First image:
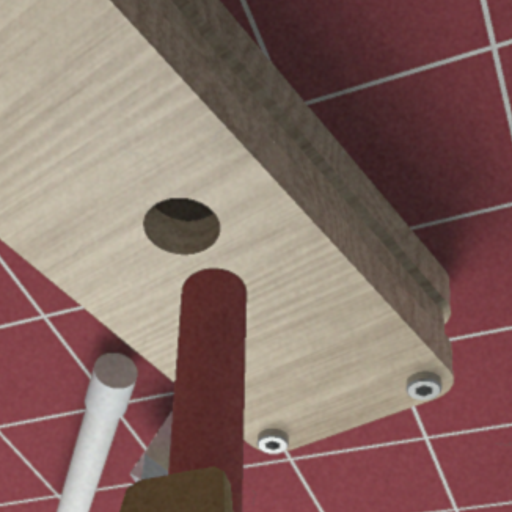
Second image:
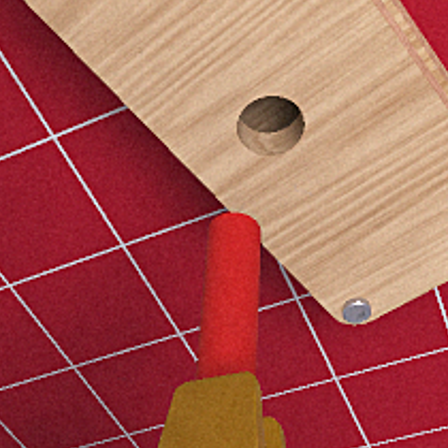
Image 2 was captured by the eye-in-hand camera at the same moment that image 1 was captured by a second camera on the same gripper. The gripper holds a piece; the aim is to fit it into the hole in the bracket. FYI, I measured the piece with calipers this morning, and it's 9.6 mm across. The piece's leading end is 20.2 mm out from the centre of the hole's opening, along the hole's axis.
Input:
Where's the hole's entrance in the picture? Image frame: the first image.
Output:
[181, 227]

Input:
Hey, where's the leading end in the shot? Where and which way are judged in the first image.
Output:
[214, 288]

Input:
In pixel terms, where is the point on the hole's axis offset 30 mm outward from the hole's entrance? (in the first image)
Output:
[162, 372]

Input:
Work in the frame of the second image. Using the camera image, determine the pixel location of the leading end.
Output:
[234, 228]

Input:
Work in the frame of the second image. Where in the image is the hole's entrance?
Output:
[270, 126]

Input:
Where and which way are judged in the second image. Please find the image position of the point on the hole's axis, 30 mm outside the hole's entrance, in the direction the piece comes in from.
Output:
[276, 226]

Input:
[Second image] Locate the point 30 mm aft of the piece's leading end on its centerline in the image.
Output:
[226, 357]

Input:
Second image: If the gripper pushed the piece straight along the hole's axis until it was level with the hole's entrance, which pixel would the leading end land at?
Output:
[234, 163]

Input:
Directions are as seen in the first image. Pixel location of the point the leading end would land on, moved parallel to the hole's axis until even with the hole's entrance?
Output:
[224, 191]

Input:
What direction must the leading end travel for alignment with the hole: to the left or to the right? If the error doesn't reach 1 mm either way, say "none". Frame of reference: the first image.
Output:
Left

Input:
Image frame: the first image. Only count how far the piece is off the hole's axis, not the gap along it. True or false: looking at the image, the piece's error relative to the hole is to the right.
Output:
True

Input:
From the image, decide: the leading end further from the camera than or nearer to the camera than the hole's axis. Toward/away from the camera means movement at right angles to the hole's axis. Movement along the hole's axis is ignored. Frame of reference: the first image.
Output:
Nearer

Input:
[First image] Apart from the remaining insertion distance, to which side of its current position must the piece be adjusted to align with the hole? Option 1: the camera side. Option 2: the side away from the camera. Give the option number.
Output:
2

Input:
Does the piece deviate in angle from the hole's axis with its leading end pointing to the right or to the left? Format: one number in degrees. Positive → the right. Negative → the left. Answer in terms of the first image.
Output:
-2

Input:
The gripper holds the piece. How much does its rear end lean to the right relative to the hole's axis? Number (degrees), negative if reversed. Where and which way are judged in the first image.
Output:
2

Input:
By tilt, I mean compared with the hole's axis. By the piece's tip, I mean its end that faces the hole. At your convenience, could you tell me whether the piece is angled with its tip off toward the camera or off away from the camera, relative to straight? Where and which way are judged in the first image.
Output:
Away

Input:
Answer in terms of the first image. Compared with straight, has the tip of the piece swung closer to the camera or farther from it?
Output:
farther

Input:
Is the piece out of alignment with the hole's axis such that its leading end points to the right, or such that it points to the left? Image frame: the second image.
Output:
Right

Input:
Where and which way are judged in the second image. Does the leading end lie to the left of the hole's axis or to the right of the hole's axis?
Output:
Left

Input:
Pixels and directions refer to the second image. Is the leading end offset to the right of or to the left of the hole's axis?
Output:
Left
